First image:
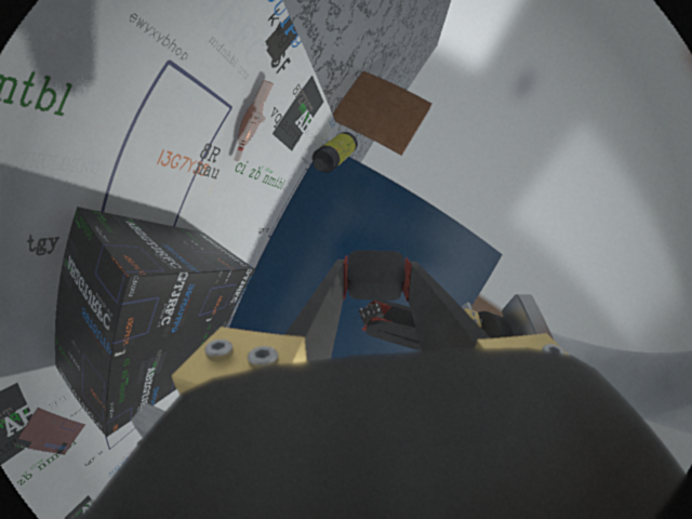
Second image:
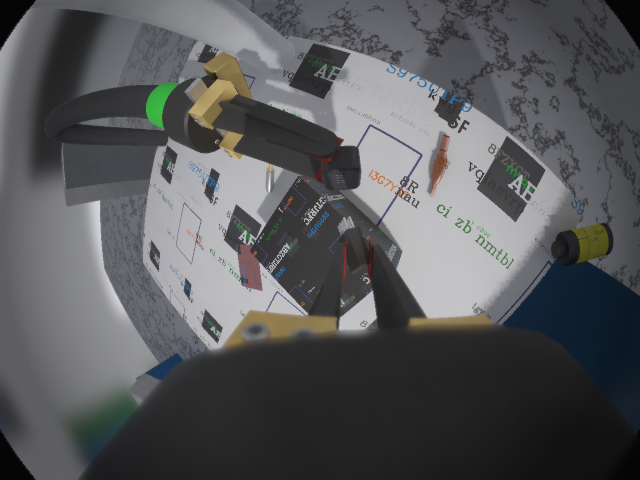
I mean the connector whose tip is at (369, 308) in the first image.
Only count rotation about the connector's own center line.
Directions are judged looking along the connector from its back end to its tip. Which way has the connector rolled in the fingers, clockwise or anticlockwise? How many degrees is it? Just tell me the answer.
clockwise, 20°
